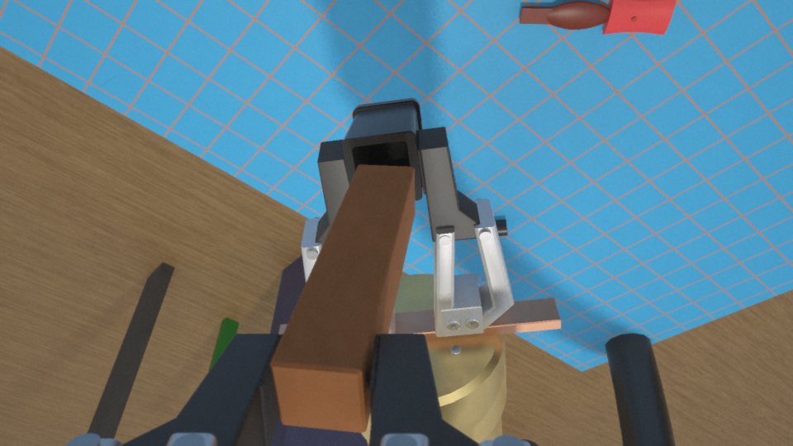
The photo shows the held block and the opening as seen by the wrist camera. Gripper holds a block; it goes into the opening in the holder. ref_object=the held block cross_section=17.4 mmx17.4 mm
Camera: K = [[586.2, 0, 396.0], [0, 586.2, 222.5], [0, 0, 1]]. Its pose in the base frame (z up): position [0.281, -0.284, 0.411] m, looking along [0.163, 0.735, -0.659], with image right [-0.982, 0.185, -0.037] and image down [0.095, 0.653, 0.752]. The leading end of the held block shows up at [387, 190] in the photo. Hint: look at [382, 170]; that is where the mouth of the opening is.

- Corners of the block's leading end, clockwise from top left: [360, 165], [412, 167], [413, 213], [363, 211]
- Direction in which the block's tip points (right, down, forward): [0.14, -0.52, 0.84]
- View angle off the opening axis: 17 degrees
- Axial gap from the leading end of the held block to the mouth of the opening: 16.1 mm
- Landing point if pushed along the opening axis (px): [389, 174]
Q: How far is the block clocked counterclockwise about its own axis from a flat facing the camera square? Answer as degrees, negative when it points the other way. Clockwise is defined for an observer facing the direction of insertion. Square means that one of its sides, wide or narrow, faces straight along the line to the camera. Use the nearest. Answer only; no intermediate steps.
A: 18
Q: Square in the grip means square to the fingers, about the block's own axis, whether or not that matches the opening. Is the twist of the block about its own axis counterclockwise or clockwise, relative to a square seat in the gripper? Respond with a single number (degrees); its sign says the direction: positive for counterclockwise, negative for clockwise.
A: 1
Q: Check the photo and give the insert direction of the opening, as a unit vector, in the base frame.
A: [0.08, 0.44, -0.89]
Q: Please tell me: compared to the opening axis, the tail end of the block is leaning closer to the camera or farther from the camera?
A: Farther
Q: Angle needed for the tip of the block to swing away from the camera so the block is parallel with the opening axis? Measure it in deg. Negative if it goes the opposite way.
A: 11
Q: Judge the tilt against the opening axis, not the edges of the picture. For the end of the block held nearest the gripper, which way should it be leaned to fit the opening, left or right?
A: right
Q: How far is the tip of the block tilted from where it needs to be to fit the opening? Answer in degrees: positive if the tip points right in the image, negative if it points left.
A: +4°
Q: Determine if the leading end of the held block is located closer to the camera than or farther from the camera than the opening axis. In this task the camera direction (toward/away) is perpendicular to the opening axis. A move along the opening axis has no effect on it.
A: Farther
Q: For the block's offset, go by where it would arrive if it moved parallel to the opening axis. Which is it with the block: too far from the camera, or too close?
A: Too far from the camera, 0.9 mm.
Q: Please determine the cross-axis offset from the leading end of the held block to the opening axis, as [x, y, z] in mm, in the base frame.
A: [2.1, -1.6, -0.6]
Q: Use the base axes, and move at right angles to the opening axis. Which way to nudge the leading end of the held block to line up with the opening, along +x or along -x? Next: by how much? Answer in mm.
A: +x, 2.1 mm
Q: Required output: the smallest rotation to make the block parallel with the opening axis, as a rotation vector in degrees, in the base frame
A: [9, -7, -3]
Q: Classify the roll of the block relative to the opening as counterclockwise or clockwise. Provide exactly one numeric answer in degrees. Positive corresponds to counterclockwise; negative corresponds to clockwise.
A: -7
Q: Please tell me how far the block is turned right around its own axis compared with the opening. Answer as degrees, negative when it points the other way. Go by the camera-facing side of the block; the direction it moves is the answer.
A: 7
